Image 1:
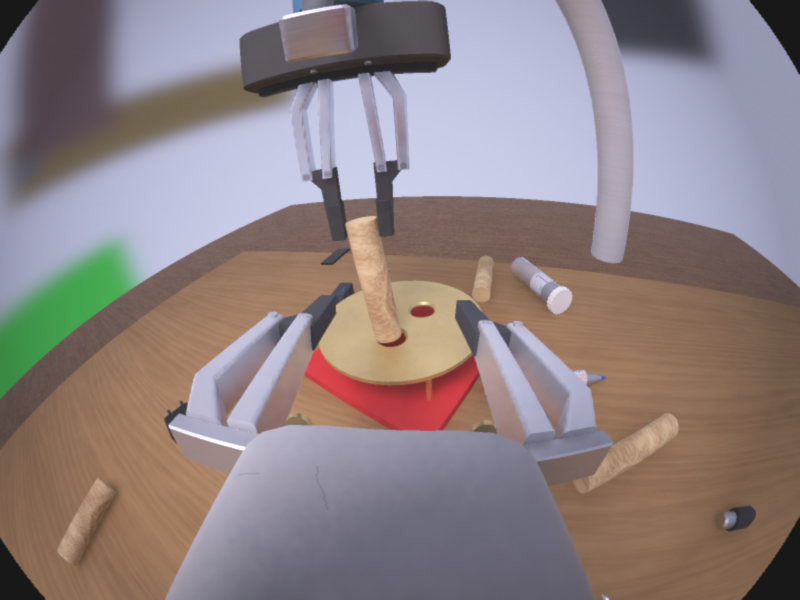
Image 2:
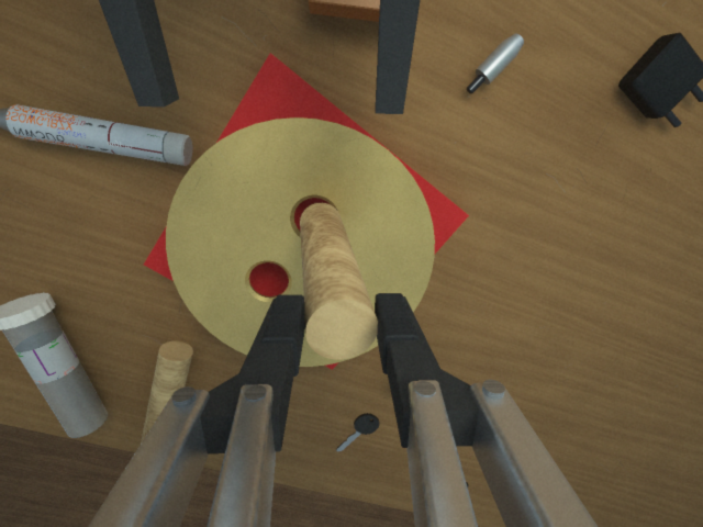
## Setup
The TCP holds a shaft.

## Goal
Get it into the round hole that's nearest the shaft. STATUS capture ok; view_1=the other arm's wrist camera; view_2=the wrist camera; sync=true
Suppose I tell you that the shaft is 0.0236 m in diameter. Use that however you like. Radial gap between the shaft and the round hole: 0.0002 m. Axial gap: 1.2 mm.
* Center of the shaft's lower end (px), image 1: (388, 334)
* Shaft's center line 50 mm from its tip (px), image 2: (328, 260)
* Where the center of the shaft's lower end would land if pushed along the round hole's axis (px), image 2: (320, 222)
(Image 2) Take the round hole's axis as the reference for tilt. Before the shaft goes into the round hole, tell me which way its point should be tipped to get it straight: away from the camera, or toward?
Away
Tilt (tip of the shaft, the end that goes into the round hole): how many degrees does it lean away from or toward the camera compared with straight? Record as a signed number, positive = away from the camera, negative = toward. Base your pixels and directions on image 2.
-3°
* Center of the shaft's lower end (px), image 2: (320, 222)
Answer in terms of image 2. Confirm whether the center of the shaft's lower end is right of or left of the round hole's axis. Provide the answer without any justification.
Right
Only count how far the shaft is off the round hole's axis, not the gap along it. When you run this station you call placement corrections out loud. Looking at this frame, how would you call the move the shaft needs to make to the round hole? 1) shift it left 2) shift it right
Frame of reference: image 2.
1
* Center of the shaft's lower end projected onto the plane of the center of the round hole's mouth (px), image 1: (388, 335)
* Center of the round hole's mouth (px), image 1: (392, 336)
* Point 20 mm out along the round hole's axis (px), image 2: (313, 230)
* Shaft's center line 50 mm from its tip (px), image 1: (375, 283)
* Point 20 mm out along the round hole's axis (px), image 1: (389, 318)
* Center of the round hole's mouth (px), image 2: (314, 219)
